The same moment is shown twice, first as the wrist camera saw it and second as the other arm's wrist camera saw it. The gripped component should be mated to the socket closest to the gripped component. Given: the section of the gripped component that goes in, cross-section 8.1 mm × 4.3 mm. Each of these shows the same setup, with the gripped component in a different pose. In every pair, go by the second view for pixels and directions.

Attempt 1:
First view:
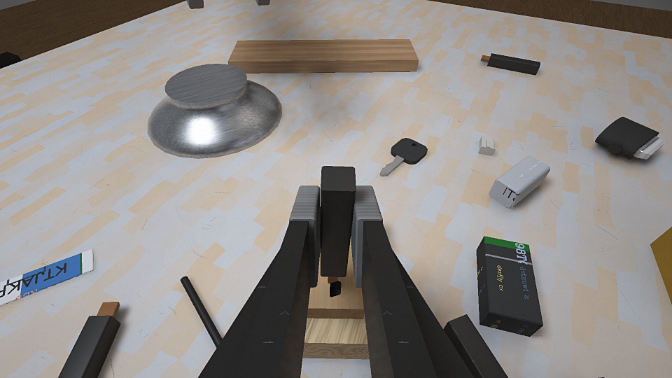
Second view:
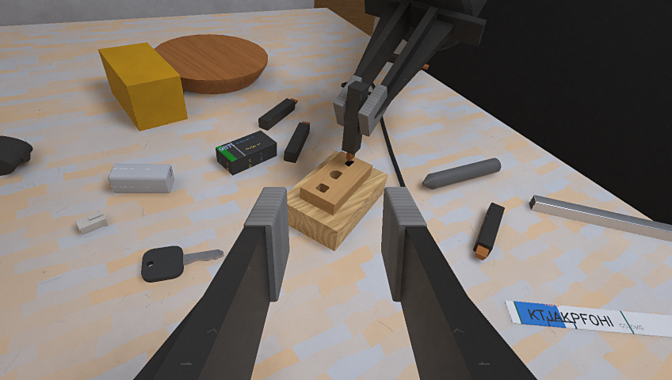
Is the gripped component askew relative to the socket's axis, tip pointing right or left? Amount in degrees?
right, 2.2 degrees
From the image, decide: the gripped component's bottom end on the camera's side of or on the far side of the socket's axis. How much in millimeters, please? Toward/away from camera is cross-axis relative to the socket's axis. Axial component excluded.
camera's side, 2.7 mm
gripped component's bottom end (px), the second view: (350, 158)
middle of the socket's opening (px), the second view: (349, 162)

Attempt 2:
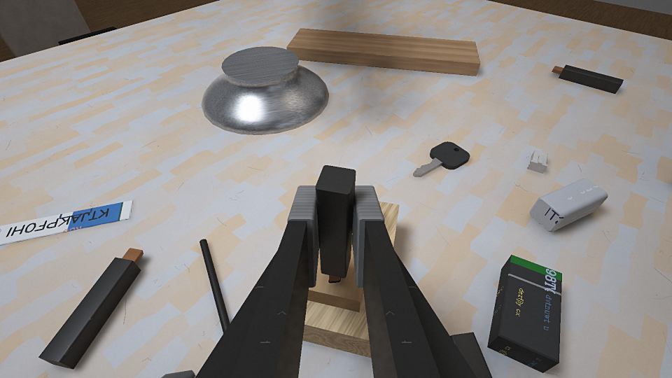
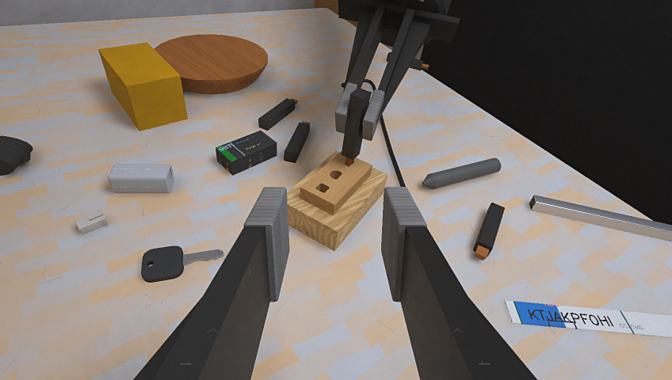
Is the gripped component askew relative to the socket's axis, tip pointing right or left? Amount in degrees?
0.0 degrees
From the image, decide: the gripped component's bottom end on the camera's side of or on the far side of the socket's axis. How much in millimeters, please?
camera's side, 0.1 mm
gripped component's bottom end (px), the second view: (349, 162)
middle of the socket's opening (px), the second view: (349, 162)
